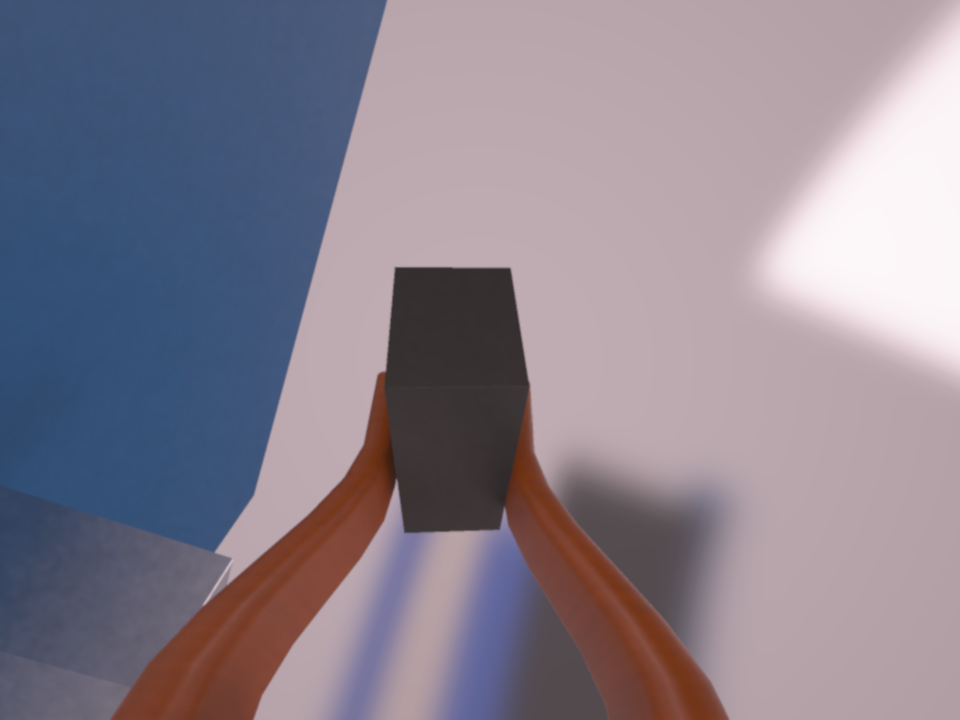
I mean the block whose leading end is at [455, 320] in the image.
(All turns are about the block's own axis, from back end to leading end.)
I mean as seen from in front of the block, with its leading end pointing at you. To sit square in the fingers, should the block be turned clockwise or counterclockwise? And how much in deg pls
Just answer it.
4° clockwise
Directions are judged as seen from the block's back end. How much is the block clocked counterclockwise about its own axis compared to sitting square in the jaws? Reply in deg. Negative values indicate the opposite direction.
-4
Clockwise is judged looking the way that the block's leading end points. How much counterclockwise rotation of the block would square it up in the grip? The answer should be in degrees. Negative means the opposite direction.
4
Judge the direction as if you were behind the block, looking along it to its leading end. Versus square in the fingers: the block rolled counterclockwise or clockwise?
clockwise
